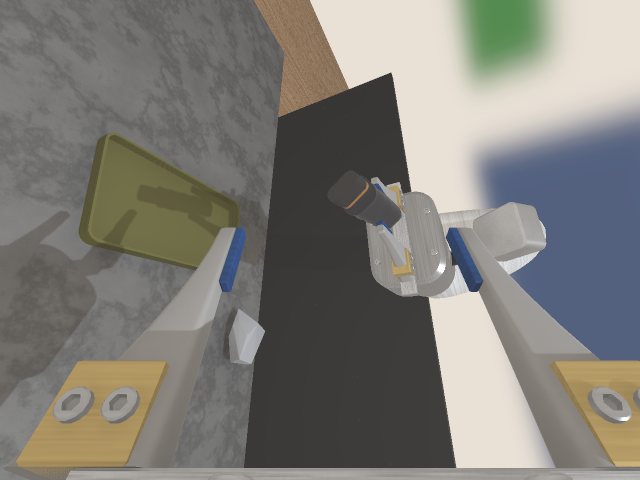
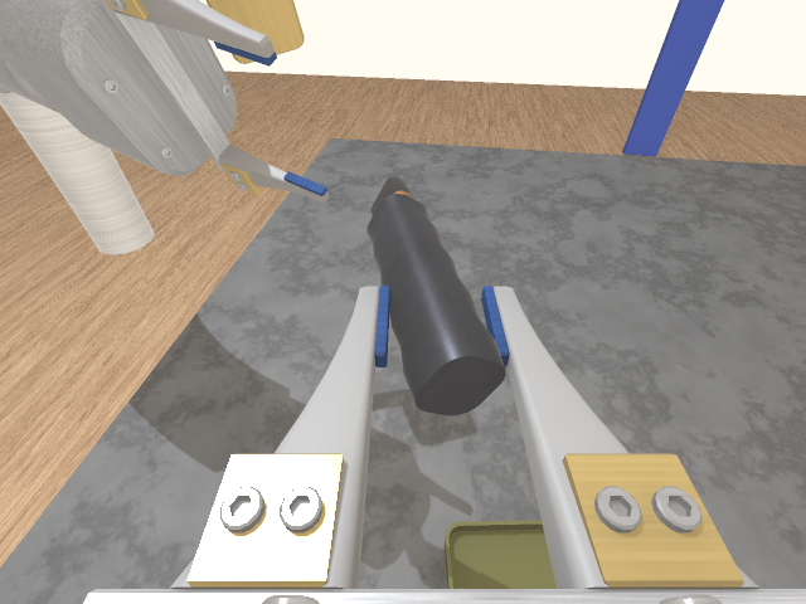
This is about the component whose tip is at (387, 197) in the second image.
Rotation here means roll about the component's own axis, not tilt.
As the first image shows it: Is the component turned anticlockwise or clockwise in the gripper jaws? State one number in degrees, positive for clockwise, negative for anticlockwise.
-31.8
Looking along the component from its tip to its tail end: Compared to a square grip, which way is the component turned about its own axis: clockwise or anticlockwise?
Anticlockwise
